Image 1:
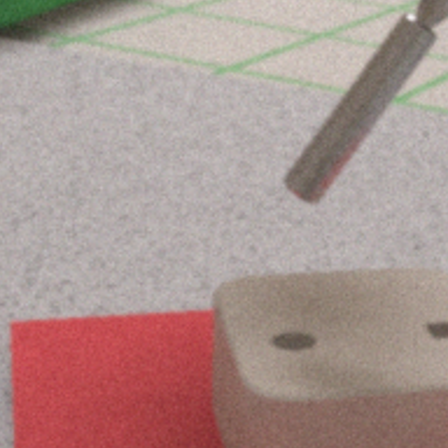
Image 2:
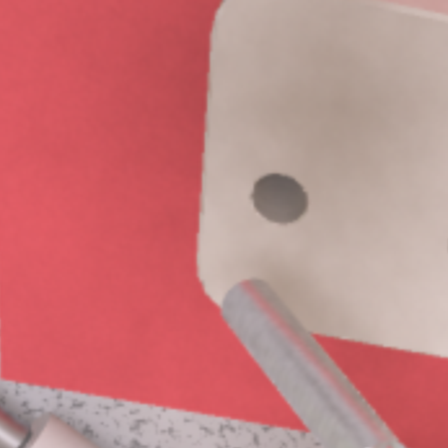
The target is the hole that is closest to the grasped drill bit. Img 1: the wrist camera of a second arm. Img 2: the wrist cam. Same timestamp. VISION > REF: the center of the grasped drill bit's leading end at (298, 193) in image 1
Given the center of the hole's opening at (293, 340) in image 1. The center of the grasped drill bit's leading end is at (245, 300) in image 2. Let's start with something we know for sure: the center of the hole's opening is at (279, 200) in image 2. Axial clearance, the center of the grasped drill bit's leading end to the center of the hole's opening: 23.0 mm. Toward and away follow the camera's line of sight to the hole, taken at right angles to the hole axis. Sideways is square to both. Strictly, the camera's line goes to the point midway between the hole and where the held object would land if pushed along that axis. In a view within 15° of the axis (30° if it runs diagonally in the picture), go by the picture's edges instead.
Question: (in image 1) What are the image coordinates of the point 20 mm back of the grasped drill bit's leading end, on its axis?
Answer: (380, 81)

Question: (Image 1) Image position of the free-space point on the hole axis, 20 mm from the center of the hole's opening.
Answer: (297, 213)

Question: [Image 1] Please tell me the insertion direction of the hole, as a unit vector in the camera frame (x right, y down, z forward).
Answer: [-0.08, 0.94, 0.32]

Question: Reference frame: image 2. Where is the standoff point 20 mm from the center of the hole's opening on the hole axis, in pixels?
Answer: (250, 286)

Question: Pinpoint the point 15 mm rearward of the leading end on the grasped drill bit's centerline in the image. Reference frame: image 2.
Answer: (308, 379)

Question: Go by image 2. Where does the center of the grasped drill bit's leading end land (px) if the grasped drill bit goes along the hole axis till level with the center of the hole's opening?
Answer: (279, 200)

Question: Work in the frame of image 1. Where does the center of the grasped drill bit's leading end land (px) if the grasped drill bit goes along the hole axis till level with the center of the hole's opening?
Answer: (293, 340)

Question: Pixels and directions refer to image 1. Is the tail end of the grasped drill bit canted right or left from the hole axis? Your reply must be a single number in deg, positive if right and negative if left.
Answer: 33

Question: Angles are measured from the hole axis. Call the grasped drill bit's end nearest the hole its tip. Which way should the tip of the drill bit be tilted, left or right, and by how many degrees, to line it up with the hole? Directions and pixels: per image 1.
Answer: Right, 33 degrees

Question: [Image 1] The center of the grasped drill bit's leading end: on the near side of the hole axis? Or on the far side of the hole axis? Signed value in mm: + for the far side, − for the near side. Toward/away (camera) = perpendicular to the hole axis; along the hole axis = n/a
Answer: 0

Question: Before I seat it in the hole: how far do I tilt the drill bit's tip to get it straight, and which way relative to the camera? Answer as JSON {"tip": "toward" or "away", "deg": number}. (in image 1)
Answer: {"tip": "away", "deg": 8}

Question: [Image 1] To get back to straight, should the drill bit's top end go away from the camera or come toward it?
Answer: Toward
